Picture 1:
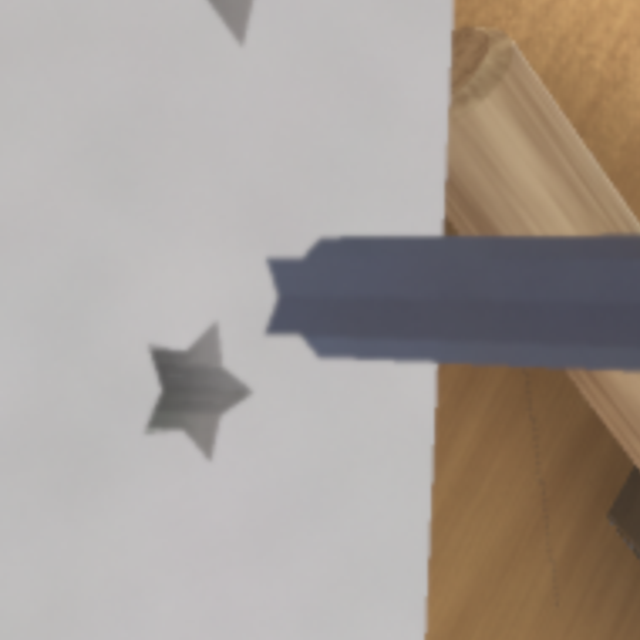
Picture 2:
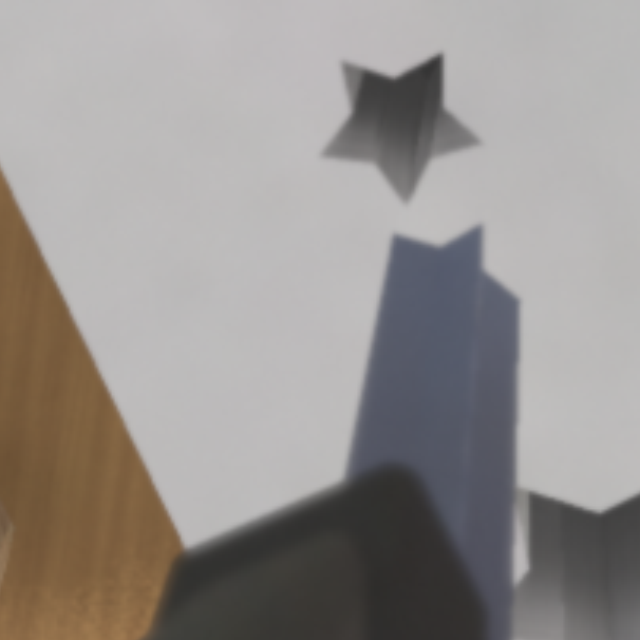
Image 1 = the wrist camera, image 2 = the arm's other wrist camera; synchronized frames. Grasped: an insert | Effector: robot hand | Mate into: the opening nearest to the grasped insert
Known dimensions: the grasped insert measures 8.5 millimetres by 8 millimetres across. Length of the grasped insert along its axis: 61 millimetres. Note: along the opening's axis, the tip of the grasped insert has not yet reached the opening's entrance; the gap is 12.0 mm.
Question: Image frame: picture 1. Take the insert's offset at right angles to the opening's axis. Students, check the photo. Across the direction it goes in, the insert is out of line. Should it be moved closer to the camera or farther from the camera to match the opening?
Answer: Farther
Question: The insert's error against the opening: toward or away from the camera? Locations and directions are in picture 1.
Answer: Toward
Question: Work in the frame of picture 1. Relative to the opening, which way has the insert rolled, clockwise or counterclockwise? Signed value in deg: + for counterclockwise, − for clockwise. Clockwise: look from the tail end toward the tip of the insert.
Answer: 2
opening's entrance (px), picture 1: (195, 390)
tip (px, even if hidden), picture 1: (300, 297)
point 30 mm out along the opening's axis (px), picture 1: (490, 408)
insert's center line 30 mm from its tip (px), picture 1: (628, 303)
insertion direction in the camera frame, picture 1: [-0.76, -0.02, 0.65]
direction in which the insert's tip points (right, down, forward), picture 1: [-0.76, -0.02, 0.64]
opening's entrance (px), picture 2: (398, 124)
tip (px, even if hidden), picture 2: (446, 283)
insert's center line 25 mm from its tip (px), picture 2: (423, 475)
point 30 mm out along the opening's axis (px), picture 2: (362, 297)
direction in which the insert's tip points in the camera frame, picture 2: [0.00, -0.19, 0.98]
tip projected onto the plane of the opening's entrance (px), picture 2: (453, 215)
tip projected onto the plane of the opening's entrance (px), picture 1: (191, 294)
